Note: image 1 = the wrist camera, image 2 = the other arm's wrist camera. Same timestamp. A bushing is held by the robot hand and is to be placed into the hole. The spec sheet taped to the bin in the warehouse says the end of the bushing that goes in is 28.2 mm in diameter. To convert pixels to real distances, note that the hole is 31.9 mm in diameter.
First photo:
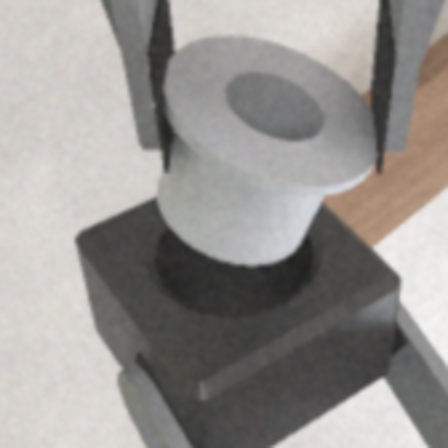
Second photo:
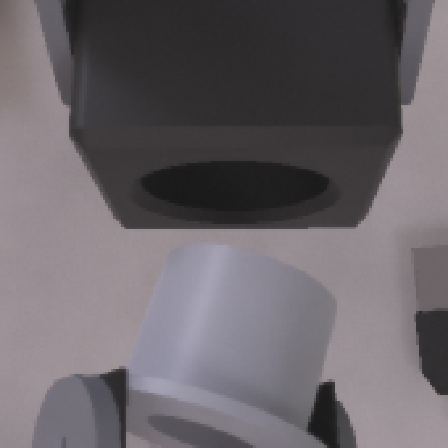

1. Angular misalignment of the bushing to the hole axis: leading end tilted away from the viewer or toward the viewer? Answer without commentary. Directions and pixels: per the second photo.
Away
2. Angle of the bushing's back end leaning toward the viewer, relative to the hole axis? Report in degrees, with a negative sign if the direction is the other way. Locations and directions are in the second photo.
10.1
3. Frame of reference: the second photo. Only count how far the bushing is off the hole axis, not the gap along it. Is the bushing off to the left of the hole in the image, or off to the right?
It's off to the right.
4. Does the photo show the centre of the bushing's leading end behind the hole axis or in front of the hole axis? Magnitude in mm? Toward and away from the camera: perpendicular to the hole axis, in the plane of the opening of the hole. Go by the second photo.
In front, 4.5 mm
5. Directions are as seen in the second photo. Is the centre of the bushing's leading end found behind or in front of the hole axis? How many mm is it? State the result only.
In front, 4.5 mm
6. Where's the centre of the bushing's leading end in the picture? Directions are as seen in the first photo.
(232, 205)
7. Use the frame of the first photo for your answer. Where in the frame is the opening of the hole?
(234, 246)
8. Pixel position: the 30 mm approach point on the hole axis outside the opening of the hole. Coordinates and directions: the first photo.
(228, 130)
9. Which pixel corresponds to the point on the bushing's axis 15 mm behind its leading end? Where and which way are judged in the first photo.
(258, 146)
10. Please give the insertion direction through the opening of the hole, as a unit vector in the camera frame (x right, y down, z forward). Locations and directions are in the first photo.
[-0.01, 0.72, 0.69]
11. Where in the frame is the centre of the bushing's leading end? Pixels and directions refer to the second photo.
(251, 286)
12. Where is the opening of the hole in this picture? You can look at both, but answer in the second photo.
(235, 195)
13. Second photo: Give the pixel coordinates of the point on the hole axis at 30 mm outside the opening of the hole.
(234, 378)
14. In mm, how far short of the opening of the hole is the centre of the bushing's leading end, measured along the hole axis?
16.4 mm
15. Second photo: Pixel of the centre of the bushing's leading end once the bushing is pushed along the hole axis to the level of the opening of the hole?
(250, 187)
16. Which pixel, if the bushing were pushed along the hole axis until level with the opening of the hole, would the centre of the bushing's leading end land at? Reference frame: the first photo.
(235, 265)
